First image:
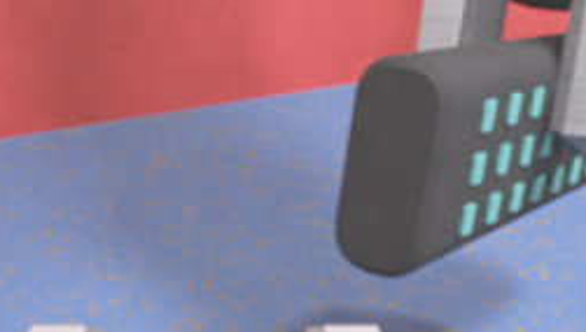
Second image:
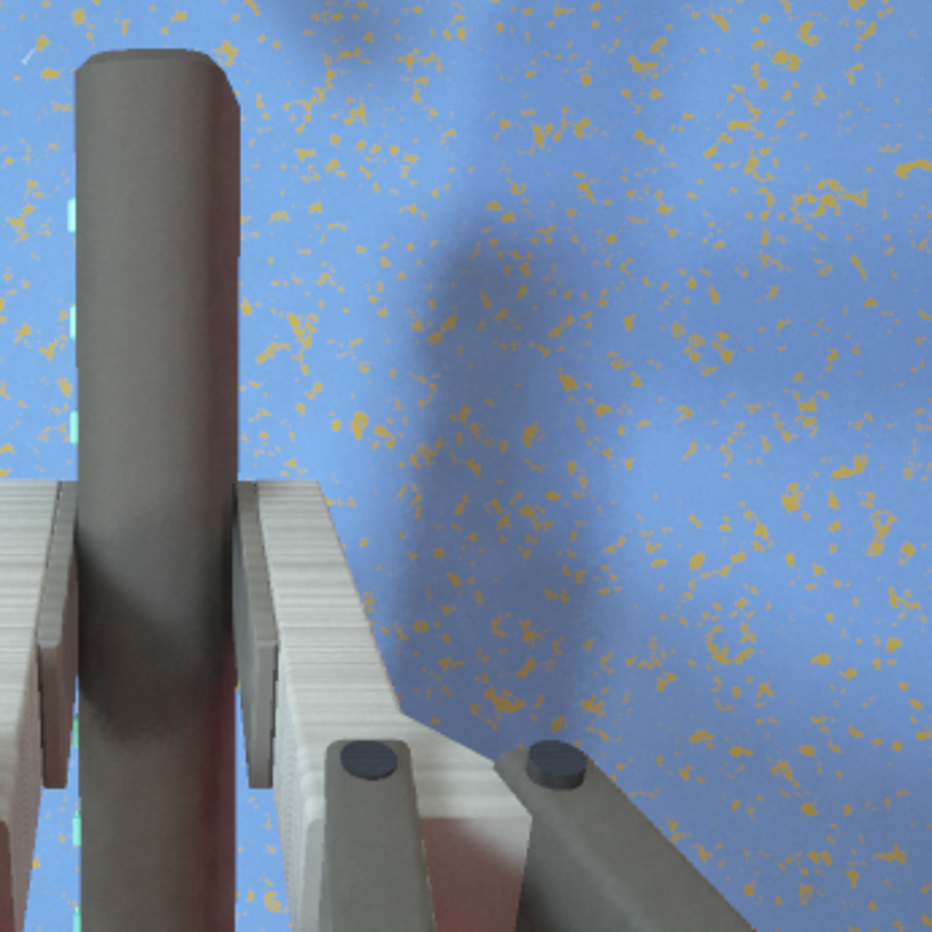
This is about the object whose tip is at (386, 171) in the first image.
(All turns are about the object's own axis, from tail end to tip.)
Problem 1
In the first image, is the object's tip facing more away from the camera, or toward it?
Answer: toward

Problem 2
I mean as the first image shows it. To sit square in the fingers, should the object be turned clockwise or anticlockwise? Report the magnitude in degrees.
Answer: 8 degrees anticlockwise

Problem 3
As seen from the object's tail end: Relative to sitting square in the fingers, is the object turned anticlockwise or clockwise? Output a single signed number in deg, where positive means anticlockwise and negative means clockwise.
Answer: +8

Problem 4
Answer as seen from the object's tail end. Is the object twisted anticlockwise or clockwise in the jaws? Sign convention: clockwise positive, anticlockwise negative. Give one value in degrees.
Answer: -8

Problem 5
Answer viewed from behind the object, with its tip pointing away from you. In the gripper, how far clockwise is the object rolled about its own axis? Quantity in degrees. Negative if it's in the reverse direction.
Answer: -8
